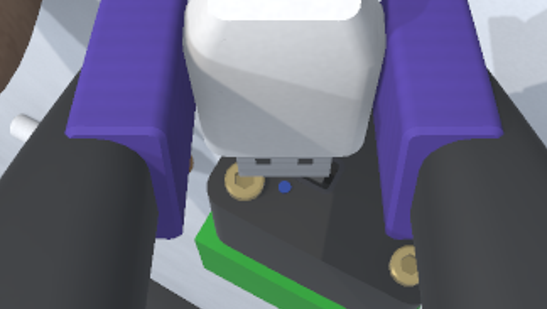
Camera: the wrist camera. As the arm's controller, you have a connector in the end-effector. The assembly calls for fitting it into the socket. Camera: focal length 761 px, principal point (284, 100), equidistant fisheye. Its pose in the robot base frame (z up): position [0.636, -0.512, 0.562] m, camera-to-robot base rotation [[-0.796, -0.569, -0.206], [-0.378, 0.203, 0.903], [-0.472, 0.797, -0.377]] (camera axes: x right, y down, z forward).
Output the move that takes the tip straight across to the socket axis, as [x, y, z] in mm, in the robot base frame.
[0.8, 0.3, -8.2]

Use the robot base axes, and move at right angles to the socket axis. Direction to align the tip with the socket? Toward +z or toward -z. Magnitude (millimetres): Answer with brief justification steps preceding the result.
Move to the right ≈ 2.3 mm, along [-0.85, -0.37, -0.37]
Move away from the viewer ≈ 8.0 mm, along [0.34, 0.15, -0.93]
z: 2.3 × -0.37 + 8.0 × -0.93 = -8.3 mm
Answer: -z, 8.3 mm

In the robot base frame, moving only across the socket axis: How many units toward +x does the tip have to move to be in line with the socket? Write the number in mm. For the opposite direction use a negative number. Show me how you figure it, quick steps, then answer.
Move to the right ≈ 2.3 mm, along [-0.85, -0.37, -0.37]
Move away from the viewer ≈ 8.0 mm, along [0.34, 0.15, -0.93]
x: 2.3 × -0.85 + 8.0 × 0.34 = 0.8 mm
Answer: 0.8

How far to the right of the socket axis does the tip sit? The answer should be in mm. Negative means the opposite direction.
-2.3

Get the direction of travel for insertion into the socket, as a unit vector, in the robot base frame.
[-0.40, 0.92, 0.00]

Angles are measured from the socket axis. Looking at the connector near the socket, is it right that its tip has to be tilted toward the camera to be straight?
No

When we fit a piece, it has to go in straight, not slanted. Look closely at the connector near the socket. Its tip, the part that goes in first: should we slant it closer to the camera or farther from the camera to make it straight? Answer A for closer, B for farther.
B

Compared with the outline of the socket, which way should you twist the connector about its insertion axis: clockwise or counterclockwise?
Twist it clockwise.

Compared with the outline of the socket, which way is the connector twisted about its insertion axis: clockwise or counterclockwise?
It's twisted counterclockwise.

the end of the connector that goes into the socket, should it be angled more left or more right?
left

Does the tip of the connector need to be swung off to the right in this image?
No.

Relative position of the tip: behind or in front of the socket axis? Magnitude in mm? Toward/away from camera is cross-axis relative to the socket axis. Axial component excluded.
in front, 8.0 mm

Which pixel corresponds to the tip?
(284, 161)

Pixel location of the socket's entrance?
(299, 160)

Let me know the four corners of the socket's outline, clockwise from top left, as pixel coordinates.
(273, 130), (340, 165), (327, 190), (258, 155)

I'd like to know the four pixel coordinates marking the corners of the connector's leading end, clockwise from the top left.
(239, 146), (328, 146), (329, 177), (238, 177)

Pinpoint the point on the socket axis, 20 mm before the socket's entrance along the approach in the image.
(307, 111)

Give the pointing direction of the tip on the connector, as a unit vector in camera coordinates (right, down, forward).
[0.00, 0.45, 0.90]

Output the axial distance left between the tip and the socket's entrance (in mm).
20.6 mm

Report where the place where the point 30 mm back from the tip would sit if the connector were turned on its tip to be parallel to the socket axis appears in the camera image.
(293, 57)

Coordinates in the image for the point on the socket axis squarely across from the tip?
(307, 109)

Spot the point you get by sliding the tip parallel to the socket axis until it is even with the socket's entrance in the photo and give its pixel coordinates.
(280, 205)
